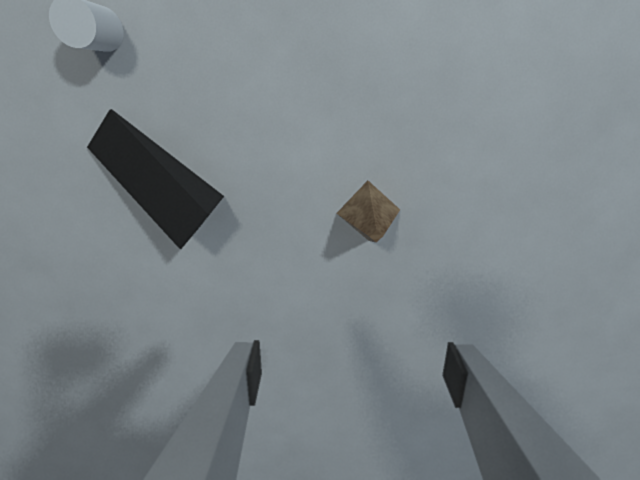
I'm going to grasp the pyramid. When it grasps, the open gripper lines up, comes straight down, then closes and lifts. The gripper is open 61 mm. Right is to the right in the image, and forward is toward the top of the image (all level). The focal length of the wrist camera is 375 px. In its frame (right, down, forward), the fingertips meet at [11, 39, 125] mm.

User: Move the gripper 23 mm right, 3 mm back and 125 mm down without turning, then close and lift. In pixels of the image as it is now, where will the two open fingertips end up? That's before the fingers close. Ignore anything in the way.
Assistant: [328, 228] and [423, 229]

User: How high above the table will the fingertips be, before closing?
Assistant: 25 mm

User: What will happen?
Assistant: It's held firmly, and lifts cleanly.
